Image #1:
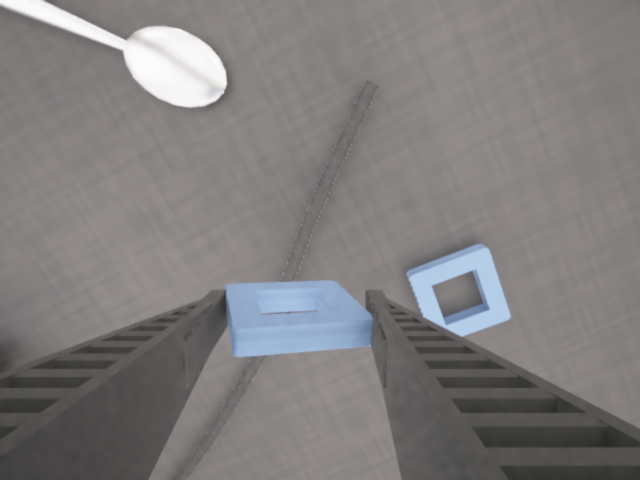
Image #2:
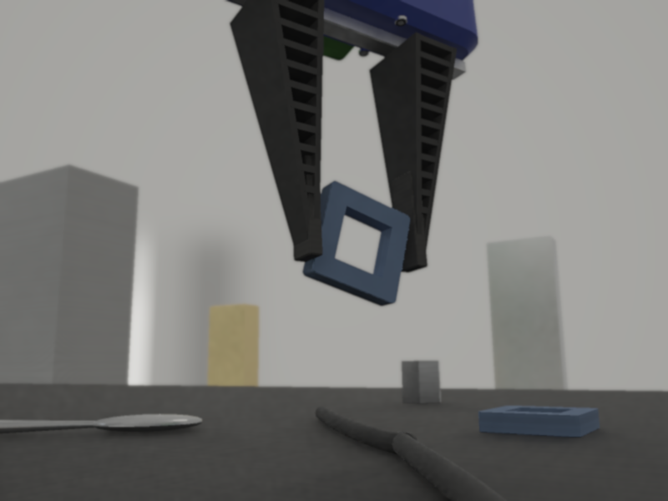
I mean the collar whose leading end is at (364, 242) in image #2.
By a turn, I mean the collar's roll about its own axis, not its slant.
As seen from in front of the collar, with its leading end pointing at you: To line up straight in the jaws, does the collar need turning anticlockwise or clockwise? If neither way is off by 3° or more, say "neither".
anticlockwise
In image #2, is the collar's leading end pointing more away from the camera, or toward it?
toward
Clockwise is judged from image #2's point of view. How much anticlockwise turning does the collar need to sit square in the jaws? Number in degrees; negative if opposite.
16.3
